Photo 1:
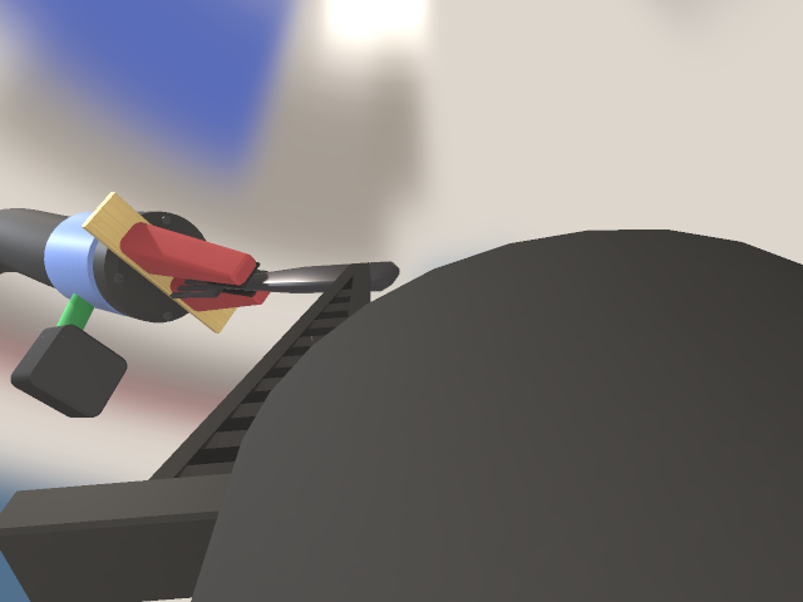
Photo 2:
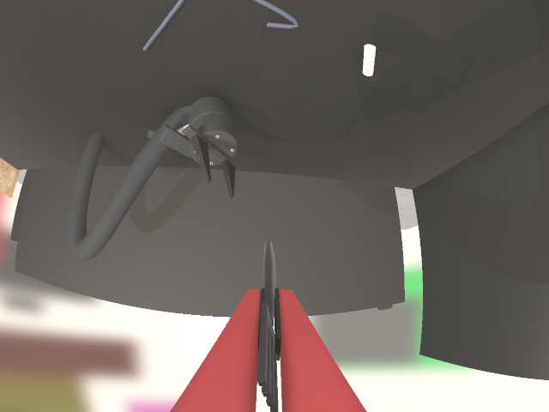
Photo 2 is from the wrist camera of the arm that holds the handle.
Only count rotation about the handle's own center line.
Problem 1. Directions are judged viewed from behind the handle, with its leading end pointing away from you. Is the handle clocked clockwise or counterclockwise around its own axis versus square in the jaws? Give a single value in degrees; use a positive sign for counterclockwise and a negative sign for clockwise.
+12

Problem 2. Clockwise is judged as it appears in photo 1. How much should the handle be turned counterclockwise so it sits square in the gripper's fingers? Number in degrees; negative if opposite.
+12

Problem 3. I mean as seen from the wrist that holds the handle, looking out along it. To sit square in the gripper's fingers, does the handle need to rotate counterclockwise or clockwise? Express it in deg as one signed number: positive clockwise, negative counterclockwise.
+12

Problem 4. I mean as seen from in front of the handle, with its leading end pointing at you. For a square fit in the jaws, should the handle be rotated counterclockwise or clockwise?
counterclockwise
